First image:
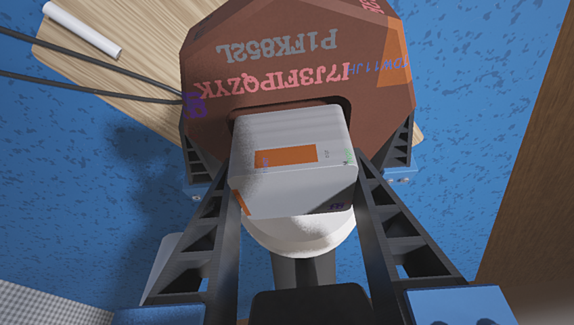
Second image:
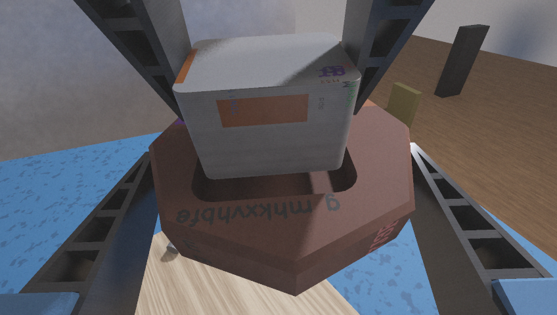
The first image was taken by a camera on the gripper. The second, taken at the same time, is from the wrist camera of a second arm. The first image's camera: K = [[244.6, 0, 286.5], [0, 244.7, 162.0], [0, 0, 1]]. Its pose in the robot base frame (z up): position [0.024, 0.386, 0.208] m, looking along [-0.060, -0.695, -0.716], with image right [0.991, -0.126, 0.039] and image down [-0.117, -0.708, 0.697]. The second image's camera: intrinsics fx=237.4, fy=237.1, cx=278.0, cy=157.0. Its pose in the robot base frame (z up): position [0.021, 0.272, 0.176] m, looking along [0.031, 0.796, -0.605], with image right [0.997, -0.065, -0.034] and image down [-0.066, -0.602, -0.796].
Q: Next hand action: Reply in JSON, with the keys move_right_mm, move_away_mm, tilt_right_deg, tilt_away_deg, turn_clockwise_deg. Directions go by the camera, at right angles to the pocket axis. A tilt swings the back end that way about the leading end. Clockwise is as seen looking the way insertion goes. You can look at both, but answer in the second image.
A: {"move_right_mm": 0.0, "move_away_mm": -1.8, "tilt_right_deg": 0, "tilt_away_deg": 0, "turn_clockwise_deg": 0}
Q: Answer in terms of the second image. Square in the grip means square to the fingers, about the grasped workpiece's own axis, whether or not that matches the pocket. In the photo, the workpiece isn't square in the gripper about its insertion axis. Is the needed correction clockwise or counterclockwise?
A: Clockwise
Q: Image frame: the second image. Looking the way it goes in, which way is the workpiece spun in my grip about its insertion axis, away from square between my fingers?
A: Counterclockwise
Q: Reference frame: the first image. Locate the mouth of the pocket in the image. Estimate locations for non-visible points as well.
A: (291, 138)
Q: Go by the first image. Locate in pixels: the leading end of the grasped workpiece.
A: (291, 138)
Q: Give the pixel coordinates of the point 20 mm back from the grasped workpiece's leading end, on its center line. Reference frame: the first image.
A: (294, 185)
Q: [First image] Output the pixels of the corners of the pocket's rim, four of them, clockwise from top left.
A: (220, 110), (353, 93), (345, 160), (246, 171)
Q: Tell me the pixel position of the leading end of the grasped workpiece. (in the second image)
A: (271, 140)
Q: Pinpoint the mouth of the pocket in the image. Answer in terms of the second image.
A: (272, 148)
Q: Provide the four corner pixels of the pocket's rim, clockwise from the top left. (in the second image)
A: (207, 119), (331, 110), (364, 190), (186, 204)
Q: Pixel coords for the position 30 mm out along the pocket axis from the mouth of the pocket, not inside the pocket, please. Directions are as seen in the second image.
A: (264, 39)
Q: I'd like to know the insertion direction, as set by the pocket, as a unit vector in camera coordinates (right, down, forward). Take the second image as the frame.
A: [0.04, 0.71, 0.71]
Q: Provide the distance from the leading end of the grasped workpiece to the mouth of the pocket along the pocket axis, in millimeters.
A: 1.8 mm
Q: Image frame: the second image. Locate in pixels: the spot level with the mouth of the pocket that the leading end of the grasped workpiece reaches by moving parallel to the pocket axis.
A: (272, 144)
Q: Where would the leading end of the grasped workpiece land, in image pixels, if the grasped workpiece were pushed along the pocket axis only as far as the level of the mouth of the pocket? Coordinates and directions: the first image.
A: (290, 135)
